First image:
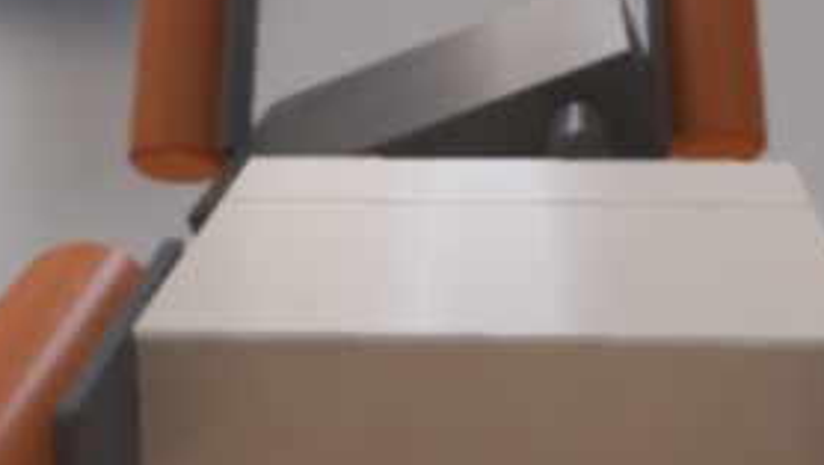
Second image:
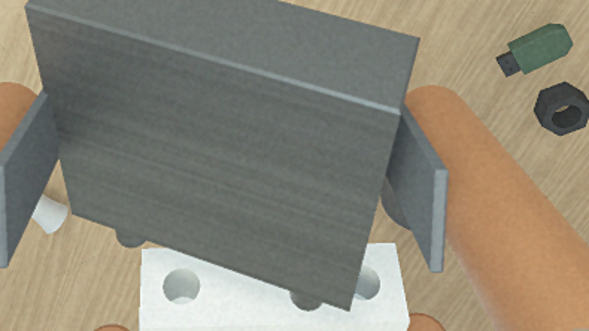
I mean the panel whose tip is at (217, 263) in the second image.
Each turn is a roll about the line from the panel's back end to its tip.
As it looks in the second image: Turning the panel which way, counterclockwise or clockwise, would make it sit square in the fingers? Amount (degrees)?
20° counterclockwise
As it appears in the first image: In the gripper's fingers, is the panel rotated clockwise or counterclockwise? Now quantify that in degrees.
20° counterclockwise
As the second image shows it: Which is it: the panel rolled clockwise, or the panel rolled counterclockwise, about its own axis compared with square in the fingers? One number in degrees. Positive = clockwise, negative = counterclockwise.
20
